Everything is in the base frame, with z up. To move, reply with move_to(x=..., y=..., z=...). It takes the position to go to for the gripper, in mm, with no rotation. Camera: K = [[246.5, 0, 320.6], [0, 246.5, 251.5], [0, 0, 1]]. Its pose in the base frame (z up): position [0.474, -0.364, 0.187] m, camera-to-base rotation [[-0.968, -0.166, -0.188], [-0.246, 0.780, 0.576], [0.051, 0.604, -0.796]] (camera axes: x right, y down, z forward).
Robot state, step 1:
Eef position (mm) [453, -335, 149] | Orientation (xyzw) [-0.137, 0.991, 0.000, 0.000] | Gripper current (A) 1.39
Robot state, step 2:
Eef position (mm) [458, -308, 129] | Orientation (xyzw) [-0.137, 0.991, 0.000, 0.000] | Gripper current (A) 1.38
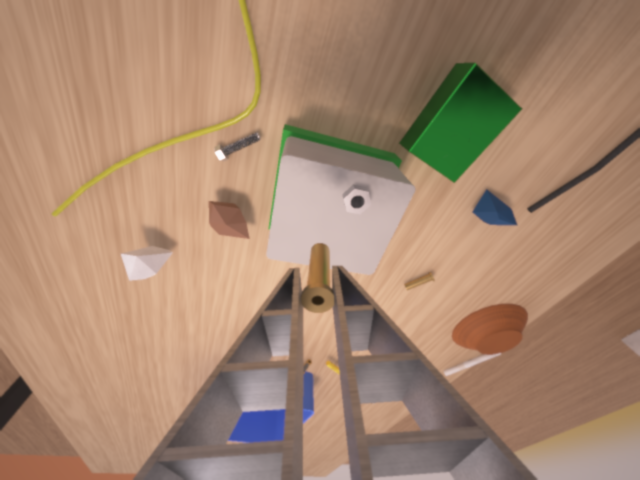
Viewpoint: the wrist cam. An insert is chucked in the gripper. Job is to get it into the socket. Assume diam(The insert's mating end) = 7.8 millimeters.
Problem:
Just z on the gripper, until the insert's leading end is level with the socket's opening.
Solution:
move_to(x=458, y=-308, z=86)

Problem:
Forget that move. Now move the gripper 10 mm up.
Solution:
move_to(x=458, y=-308, z=139)
